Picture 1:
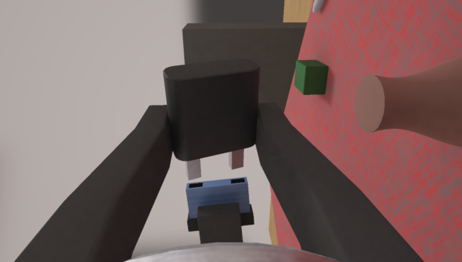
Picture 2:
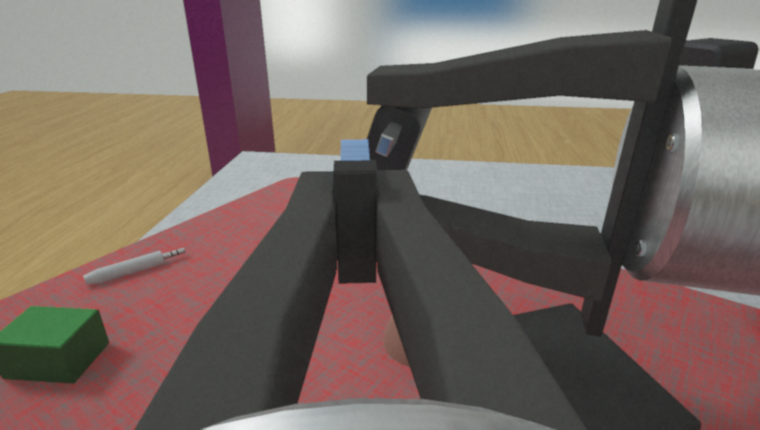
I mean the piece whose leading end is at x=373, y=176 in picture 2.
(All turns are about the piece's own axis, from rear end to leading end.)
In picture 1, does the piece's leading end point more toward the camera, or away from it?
Away

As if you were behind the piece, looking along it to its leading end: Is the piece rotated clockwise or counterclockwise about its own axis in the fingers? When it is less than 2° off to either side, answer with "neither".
Counterclockwise

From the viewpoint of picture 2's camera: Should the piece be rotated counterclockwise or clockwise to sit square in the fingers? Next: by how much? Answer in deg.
Counterclockwise, 18°

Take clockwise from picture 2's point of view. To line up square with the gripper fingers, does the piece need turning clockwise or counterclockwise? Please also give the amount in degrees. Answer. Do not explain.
Counterclockwise, 18°

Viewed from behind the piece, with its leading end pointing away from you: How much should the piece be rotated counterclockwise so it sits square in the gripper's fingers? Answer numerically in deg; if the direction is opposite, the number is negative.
-18
